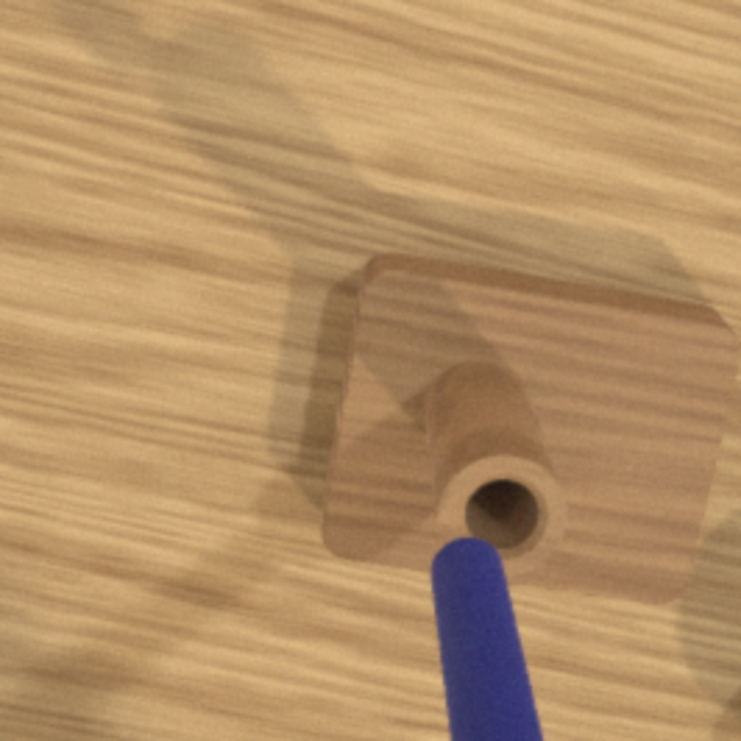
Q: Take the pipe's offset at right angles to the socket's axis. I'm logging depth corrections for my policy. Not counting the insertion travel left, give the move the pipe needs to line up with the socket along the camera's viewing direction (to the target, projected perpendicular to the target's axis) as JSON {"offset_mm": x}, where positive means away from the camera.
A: {"offset_mm": -2.0}
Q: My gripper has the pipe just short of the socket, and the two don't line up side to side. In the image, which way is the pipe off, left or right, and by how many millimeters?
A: Left, 4.4 mm
